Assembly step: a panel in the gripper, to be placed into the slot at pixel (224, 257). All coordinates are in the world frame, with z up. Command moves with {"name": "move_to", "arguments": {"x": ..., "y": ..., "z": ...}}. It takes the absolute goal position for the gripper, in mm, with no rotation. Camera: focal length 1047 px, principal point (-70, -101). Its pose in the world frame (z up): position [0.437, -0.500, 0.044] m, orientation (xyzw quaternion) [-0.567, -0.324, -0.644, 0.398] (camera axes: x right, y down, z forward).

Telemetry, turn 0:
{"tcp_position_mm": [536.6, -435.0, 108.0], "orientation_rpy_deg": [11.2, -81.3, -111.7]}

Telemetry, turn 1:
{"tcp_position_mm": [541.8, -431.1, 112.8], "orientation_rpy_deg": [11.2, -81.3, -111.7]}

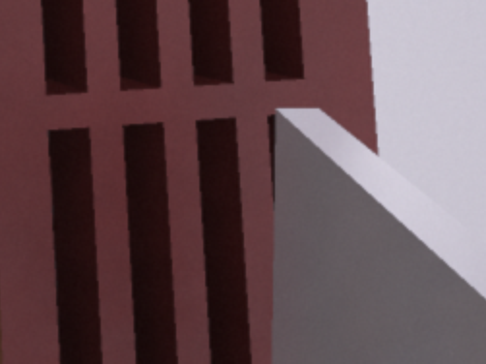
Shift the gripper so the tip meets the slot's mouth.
{"name": "move_to", "arguments": {"x": 557.4, "y": -416.8, "z": 110.6}}
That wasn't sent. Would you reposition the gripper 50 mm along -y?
{"name": "move_to", "arguments": {"x": 541.8, "y": -481.1, "z": 112.8}}
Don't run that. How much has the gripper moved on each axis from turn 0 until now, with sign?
[5.2, 3.9, 4.8]
